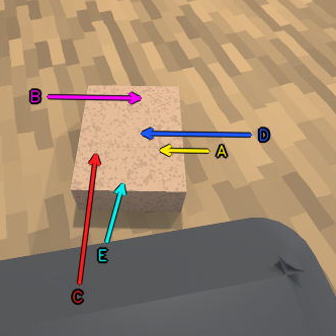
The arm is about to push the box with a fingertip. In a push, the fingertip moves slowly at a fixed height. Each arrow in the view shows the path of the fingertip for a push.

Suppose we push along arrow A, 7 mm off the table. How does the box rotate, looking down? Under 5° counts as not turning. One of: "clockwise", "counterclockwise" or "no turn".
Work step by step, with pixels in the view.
The push goes from (207, 151) to (161, 150).
In the view, it goes mostly left.
The center of mass is at (131, 144). Projected to the push's height, it's at (131, 149).
The push's line passes through the center of mass.
Pushing left, through the center of mass, slides it with almost no turn.
Answer: no turn
